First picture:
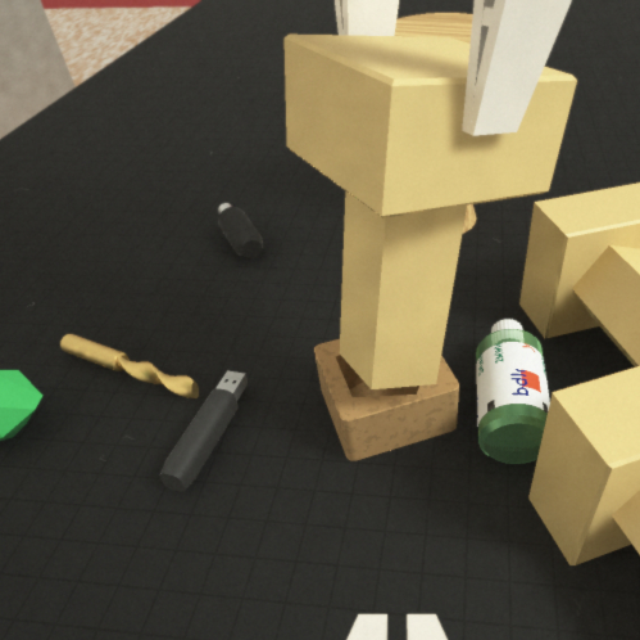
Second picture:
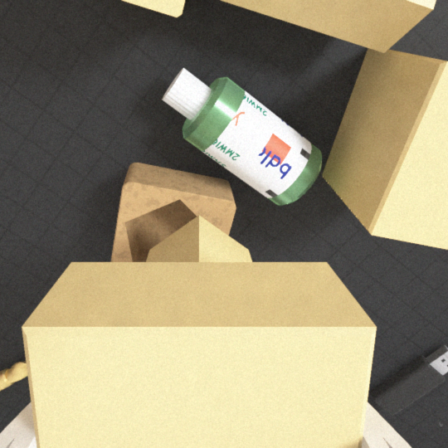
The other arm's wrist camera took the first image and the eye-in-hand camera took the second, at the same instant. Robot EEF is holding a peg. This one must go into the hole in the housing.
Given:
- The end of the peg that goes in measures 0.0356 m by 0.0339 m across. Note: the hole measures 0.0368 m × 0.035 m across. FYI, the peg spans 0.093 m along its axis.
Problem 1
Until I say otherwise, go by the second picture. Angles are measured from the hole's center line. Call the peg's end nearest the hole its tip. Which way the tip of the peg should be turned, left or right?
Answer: It should be turned to the left.
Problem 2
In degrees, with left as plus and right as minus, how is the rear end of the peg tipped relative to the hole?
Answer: +2°
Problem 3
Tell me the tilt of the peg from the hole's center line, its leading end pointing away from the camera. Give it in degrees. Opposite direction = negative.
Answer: 10
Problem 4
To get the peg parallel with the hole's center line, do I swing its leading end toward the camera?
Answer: yes
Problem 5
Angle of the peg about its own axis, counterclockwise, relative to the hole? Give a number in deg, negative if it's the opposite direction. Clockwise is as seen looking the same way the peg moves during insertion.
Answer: 12
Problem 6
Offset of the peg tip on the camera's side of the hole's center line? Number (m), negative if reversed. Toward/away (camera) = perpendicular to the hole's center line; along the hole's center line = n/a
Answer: -0.0019
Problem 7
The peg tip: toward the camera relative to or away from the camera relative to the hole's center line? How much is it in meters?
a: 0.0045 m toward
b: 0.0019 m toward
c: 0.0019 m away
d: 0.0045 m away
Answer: c
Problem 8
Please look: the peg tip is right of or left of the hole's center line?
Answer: right
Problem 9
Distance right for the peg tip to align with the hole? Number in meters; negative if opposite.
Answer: -0.0108
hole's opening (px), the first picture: [383, 365]
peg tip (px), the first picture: [393, 359]
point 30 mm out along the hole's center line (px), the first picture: [379, 300]
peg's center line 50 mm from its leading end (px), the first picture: [408, 221]
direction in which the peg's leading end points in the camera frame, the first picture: [-0.09, 0.78, 0.62]
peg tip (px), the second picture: [199, 264]
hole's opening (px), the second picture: [170, 244]
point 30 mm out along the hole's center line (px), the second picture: [168, 288]
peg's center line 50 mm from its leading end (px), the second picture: [199, 336]
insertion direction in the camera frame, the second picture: [-0.04, -0.44, 0.90]
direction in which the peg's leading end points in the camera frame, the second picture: [0.00, -0.28, 0.96]
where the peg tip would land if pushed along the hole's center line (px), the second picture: [197, 248]
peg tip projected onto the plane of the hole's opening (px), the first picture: [394, 384]
